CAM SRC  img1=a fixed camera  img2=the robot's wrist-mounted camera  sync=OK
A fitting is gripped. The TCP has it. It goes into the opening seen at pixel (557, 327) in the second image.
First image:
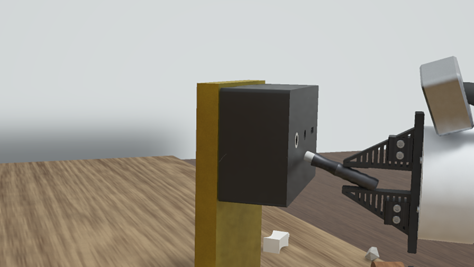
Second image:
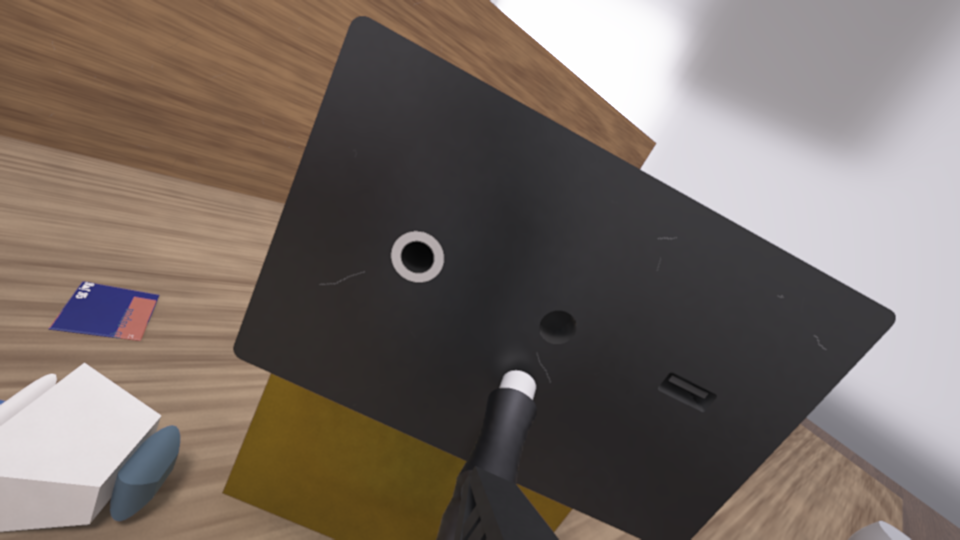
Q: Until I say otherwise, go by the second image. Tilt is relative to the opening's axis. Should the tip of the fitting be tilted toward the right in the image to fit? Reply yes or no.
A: no
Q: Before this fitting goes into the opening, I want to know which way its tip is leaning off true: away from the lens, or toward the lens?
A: Toward the lens
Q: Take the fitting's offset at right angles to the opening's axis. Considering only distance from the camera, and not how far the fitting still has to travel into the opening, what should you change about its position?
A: Move it closer to the camera
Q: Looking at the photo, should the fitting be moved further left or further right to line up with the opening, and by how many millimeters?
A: Further right, 10.3 mm
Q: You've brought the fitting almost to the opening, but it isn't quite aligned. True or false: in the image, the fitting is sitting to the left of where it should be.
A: True
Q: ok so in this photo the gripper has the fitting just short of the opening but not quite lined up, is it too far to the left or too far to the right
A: too far to the left
